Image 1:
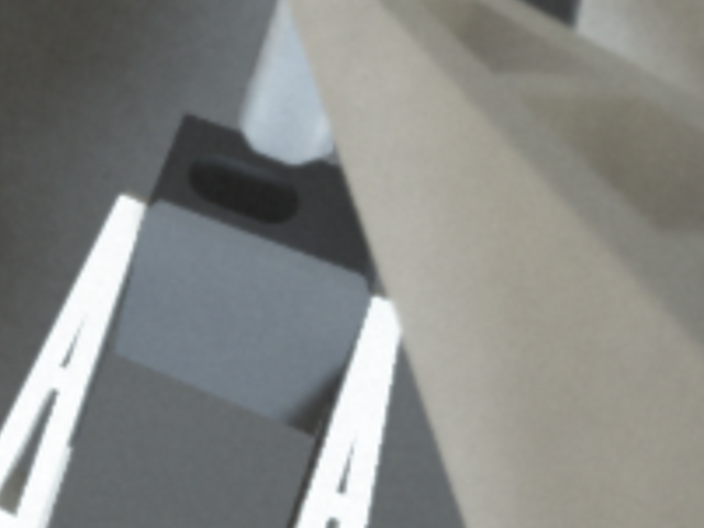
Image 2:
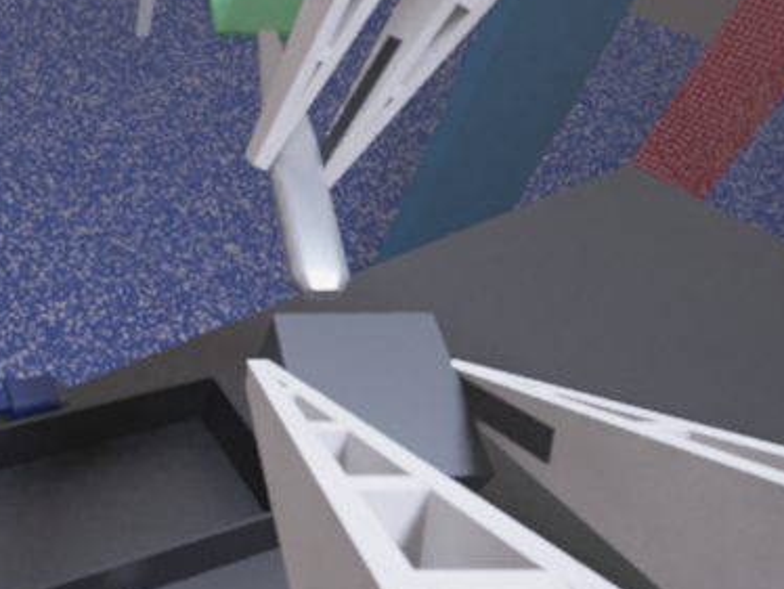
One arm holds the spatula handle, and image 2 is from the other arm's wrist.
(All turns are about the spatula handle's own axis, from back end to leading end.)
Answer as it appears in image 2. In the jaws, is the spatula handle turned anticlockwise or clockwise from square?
Anticlockwise
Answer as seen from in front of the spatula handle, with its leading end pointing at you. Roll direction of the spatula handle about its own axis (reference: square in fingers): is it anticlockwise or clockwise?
Anticlockwise
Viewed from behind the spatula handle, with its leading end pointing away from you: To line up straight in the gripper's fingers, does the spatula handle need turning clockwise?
No
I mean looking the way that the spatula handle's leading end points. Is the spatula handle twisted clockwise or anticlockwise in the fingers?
Clockwise
